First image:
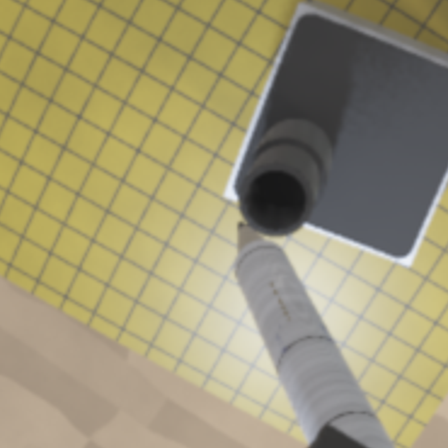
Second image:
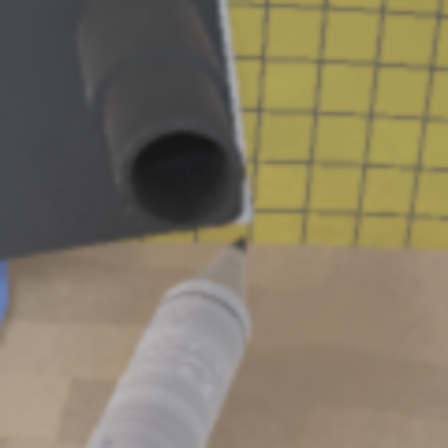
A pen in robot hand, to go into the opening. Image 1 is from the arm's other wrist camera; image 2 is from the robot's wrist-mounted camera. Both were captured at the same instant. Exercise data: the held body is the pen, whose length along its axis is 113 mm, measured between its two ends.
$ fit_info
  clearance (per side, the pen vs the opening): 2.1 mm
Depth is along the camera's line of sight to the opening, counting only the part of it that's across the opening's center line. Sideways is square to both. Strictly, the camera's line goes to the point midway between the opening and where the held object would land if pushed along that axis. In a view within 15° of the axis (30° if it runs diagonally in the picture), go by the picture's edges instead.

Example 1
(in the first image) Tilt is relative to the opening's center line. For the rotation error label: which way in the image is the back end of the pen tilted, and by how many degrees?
Right, 18°
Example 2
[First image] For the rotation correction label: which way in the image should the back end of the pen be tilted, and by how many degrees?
Left, 18°
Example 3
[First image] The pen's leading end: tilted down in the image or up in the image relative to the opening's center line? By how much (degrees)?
up, 10°
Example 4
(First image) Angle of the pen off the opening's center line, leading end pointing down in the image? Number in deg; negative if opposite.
-10
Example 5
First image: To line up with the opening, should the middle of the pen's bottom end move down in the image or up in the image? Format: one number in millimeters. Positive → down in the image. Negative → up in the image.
0.8
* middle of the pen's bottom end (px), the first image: x=240, y=223
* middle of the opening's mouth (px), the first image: x=275, y=200
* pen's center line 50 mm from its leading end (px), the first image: x=296, y=338
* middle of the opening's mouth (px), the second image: x=182, y=177
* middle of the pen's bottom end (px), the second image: x=242, y=239
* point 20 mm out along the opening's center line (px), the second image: x=200, y=241
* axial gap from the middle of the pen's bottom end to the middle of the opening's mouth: 23.8 mm
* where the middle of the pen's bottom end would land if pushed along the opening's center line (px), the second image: x=217, y=164
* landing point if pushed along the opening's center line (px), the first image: x=253, y=198
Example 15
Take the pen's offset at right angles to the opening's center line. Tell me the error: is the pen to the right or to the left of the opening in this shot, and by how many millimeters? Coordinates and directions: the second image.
To the right, 5.4 millimeters
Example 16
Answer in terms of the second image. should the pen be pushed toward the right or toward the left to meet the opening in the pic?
toward the left
